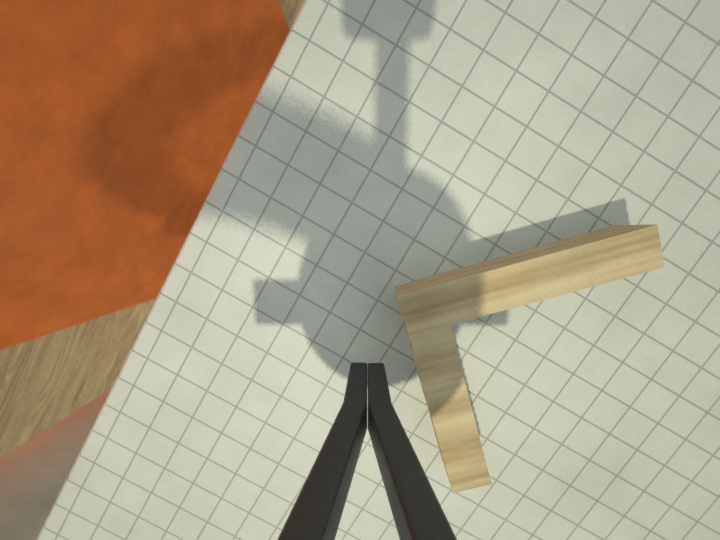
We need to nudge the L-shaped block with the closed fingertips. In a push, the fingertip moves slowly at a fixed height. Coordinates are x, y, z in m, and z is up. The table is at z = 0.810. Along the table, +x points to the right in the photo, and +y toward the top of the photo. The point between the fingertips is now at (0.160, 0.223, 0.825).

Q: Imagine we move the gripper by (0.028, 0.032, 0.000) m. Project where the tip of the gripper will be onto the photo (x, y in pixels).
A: (425, 314)

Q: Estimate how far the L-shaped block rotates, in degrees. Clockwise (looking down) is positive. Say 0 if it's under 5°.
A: 13

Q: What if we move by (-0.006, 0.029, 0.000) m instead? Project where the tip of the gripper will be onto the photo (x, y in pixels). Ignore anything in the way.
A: (355, 319)

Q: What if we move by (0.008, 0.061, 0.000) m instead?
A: (385, 252)
